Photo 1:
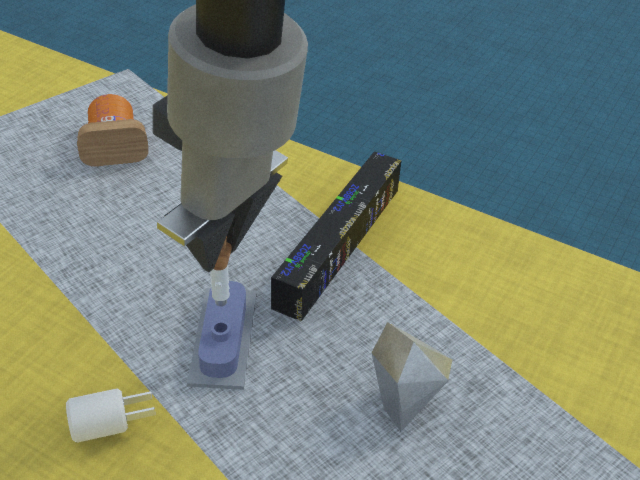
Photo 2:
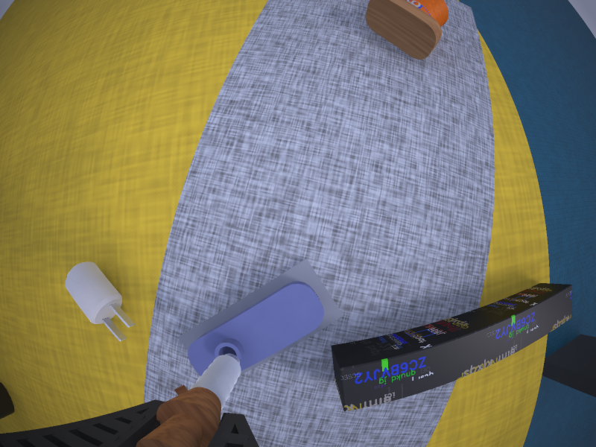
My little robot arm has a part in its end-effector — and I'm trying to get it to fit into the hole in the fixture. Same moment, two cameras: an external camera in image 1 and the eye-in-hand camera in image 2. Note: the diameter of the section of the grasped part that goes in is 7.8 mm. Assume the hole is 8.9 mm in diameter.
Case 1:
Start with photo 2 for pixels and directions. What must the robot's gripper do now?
Move the part 6.0 mm left and 3.8 mm down in the image. Then guide it straight in.
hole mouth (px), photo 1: (220, 327)
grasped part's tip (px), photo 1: (221, 302)
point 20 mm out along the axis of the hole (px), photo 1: (219, 306)
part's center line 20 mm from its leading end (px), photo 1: (219, 281)
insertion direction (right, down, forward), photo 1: [-0.03, 0.74, 0.67]
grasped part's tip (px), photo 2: (230, 361)
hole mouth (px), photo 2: (227, 355)
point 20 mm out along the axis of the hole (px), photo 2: (215, 371)
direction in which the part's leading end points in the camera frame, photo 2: [0.00, 0.13, 0.99]
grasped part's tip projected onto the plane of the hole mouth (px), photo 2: (239, 348)
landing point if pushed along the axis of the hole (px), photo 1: (222, 319)
